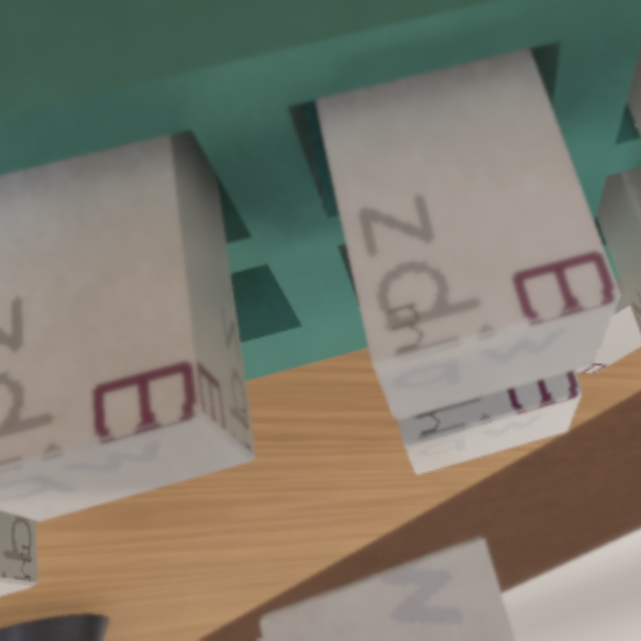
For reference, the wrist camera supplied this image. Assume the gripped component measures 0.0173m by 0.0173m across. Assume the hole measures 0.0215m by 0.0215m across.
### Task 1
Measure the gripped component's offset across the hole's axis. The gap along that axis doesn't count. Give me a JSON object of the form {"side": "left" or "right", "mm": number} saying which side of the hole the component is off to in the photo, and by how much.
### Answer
{"side": "right", "mm": 14}
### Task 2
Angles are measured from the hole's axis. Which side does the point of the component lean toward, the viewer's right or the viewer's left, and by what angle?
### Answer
The viewer's left, 3°
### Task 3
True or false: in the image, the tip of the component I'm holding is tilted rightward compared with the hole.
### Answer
False
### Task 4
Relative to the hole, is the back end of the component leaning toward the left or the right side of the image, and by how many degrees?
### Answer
Toward the right side, 3 degrees
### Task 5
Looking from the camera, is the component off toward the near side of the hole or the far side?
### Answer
Near side
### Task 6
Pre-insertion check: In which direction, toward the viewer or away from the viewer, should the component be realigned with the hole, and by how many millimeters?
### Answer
Away from the viewer, 14 mm
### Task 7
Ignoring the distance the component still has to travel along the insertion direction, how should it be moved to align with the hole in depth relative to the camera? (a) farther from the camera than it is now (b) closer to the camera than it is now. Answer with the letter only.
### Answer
a
